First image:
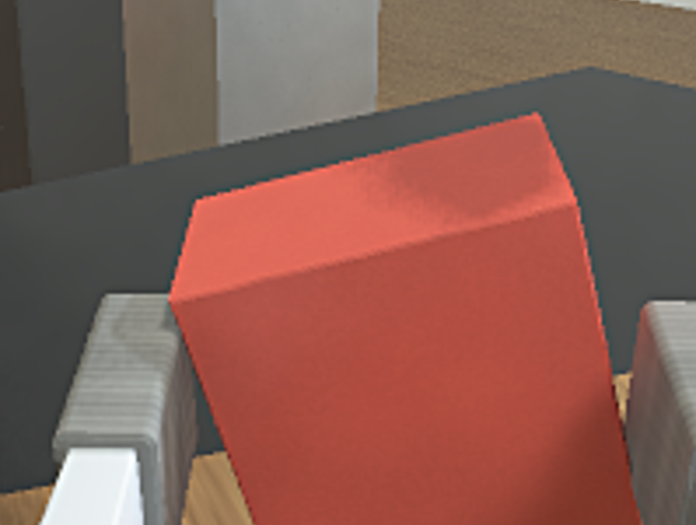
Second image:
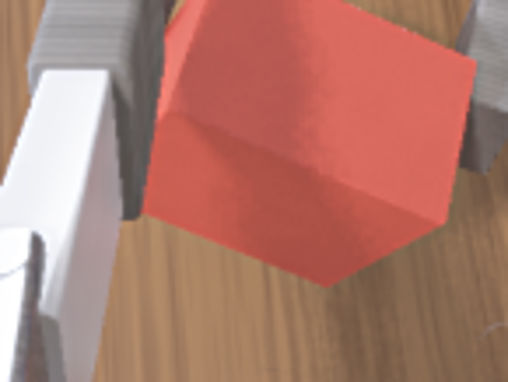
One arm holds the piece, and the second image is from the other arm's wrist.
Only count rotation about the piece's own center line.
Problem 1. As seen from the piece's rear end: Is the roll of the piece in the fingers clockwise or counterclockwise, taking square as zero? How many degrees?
counterclockwise, 16°
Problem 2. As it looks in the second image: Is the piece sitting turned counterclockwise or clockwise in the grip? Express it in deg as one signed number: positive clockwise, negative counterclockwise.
16
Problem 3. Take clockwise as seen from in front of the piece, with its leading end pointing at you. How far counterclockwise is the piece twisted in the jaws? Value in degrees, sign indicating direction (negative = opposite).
-16
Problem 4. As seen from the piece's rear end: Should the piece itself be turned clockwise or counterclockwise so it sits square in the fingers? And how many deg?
clockwise, 16°
